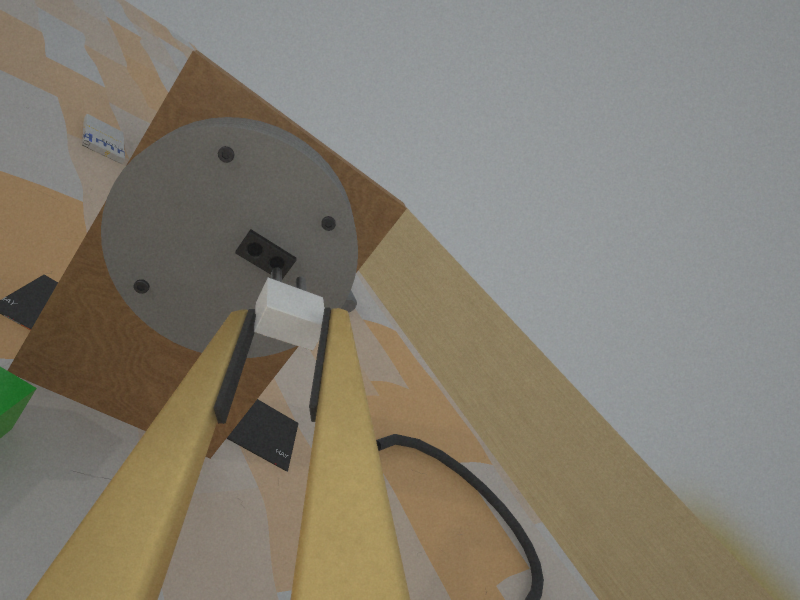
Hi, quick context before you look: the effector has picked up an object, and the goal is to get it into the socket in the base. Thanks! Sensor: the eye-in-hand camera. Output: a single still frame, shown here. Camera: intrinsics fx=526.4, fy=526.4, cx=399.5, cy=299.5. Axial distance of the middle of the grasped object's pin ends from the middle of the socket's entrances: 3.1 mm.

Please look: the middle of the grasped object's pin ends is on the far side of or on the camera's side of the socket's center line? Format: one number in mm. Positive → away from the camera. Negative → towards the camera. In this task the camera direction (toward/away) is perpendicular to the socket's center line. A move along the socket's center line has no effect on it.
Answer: 4
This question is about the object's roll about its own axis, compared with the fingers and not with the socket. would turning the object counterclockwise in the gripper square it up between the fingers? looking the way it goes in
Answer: yes
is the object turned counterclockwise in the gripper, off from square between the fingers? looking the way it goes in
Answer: no
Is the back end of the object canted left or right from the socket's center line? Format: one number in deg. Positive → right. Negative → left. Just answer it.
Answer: 4
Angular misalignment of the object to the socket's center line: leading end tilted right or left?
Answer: left
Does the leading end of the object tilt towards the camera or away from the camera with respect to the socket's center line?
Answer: towards
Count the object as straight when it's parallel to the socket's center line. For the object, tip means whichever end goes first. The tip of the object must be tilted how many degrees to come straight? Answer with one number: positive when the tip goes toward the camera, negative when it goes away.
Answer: -3°
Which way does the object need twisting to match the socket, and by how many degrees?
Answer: Clockwise, 10°
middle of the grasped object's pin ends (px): (288, 276)
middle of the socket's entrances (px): (265, 257)
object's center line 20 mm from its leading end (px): (290, 309)
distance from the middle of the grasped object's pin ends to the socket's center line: 9 mm
